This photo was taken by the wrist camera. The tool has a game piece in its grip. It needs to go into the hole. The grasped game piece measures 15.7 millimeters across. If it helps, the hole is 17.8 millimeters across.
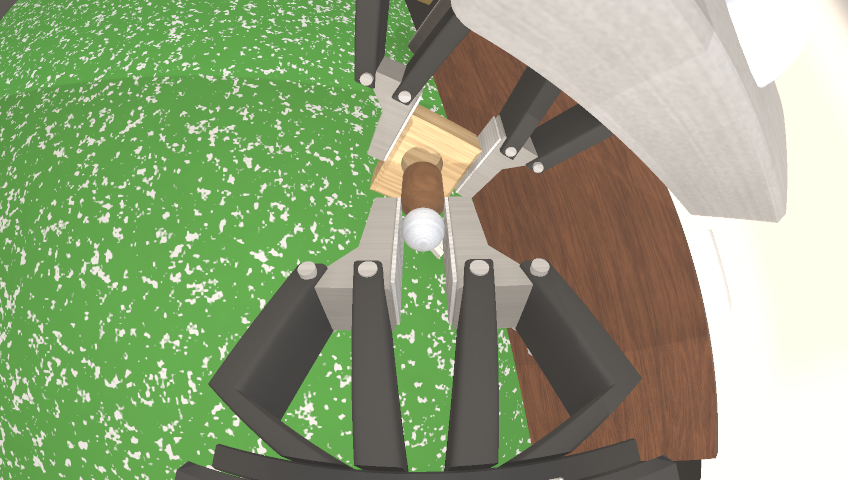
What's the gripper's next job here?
It's lined up and straight, so slide it straight in.
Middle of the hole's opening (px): (422, 164)
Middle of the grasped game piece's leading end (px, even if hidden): (422, 177)
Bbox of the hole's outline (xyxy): [401, 145, 442, 181]
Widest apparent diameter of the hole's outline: 42 px
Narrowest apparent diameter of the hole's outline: 36 px
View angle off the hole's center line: 29°
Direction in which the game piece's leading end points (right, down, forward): [-0.01, -0.68, 0.73]
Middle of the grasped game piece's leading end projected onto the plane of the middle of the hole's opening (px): (422, 165)
